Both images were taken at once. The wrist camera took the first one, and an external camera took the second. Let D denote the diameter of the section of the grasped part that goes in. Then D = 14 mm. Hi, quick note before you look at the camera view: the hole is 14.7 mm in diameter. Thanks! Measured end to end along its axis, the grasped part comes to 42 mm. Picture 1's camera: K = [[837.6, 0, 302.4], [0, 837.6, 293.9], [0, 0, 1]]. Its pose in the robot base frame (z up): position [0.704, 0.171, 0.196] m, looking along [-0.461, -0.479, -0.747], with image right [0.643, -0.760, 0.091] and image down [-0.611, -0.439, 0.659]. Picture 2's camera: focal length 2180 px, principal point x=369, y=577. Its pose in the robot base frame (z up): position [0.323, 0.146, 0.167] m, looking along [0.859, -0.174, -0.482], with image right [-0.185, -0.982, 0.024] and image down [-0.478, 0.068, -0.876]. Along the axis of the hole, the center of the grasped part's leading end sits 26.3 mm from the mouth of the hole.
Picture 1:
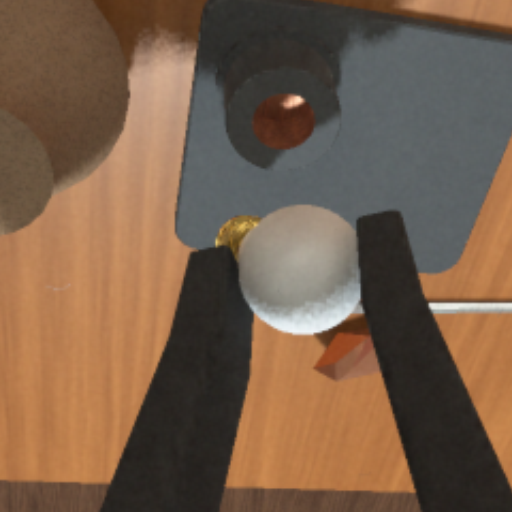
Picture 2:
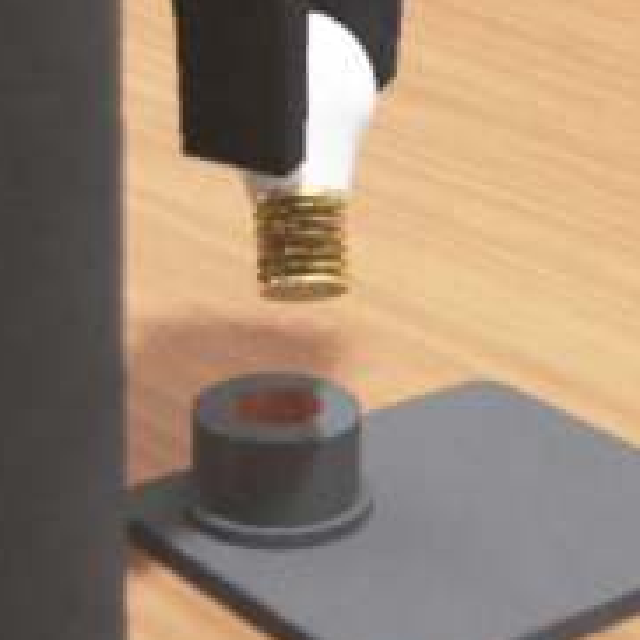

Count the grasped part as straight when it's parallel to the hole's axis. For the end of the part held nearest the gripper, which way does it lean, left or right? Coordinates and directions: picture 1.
right
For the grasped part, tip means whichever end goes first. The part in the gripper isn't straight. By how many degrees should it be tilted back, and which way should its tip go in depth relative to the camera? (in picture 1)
26°, tip toward the camera
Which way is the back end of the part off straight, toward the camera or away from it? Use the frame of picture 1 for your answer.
Toward the camera, by 26°.
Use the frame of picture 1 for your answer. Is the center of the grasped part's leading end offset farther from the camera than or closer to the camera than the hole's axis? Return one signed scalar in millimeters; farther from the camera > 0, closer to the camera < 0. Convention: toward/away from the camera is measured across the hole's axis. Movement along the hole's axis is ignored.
14.3
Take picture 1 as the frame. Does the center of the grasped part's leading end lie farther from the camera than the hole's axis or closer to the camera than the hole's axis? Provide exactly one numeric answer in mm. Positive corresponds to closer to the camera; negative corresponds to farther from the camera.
-14.3
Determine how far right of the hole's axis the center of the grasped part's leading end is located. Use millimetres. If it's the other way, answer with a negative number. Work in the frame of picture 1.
-12.0
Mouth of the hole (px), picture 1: x=283, y=122
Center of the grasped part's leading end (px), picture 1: x=243, y=245
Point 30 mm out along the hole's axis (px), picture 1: x=294, y=195
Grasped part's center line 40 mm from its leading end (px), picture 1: x=329, y=280
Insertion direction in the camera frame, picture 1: [-0.09, -0.66, 0.75]
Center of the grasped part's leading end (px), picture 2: x=304, y=292
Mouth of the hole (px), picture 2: x=277, y=405
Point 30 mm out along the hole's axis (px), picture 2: x=277, y=226
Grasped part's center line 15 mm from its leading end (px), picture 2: x=297, y=192
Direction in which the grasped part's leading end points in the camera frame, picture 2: [0.07, 0.99, -0.09]
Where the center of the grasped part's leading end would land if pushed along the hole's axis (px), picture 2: x=302, y=455
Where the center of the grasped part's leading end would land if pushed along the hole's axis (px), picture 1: x=239, y=178
